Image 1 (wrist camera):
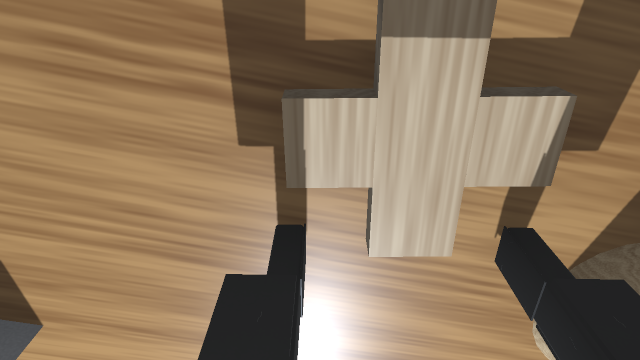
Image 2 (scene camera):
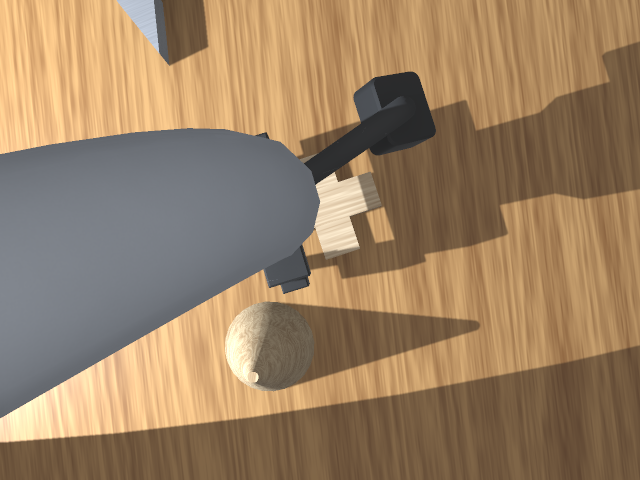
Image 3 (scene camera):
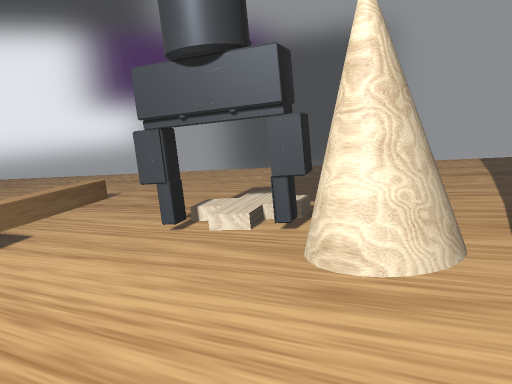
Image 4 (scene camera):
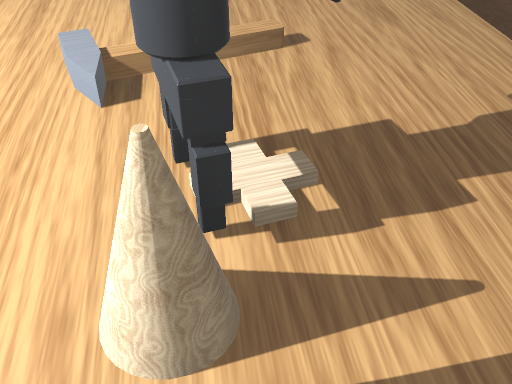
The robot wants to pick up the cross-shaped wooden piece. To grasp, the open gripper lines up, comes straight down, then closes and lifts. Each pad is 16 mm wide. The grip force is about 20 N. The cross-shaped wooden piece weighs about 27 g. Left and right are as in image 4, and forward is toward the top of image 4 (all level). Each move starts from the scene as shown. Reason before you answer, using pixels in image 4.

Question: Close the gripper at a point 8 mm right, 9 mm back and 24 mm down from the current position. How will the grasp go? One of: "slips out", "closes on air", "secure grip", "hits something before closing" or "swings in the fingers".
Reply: Open fingertips: (197, 194) and (223, 257)
Their height above the table: -18 mm
Way in: a finger hits the table at (206, 172).
Answer: hits something before closing

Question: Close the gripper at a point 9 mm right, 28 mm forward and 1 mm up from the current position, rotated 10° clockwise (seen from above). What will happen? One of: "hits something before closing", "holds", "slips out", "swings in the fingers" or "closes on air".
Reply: Open fingertips: (209, 138) and (218, 193)
Their height above the table: 7 mm
Way in: a finger hits the cross-shaped wooden piece at (229, 188).
Answer: hits something before closing

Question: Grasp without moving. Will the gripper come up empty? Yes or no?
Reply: Open fingertips: (186, 161) and (210, 221)
Their height above the table: 5 mm
Way in: clear.
The fingers overlap it by 5 mm from their tips.
Width at the pads: 28 mm
Once gripped, the pads press on it head-on.
Weight: about 27 g
Center of mass: (254, 178), 39 mm horizontally from the middle of where it's gripped
The pads can hold that.
Answer: No

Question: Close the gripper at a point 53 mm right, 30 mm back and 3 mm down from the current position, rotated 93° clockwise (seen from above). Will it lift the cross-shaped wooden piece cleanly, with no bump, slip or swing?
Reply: Open fingertips: (223, 231) and (327, 211)
Their height above the table: 3 mm
Way in: clear.
The fingers overlap it by 8 mm from their tips.
Width at the pads: 28 mm
Once gripped, the pads press on it head-on.
Weight: about 27 g
Center of mass: (254, 178), 41 mm horizontally from the middle of where it's gripped
The pads can hold that.
Answer: Yes

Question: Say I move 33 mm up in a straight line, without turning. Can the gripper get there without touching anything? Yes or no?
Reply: Path of the gripper's tip: (197, 189) to (193, 148)
Height above the table: 5 mm to 38 mm
Nothing is in the way.
Answer: Yes

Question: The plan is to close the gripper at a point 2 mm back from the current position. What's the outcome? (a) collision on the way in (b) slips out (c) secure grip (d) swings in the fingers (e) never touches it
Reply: Open fingertips: (185, 163) and (209, 222)
Their height above the table: 5 mm
Way in: clear.
The fingers overlap it by 5 mm from their tips.
Width at the pads: 28 mm
Once gripped, the pads press on it head-on.
Weight: about 27 g
Center of mass: (254, 178), 39 mm horizontally from the middle of where it's gripped
The pads can hold that.
Answer: c

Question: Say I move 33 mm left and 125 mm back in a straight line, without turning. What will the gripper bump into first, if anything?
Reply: Path of the gripper's tip: (197, 189) to (109, 342)
Height above the table: 5 mm to 5 mm
After 25 mm, a finger hits the cone at (184, 237).
Answer: The cone

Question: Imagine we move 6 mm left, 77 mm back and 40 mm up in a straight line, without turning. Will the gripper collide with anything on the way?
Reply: Path of the gripper's tip: (197, 189) to (166, 217)
Height above the table: 5 mm to 46 mm
After 34 mm, a finger hits the cone at (188, 222).
Answer: Yes.
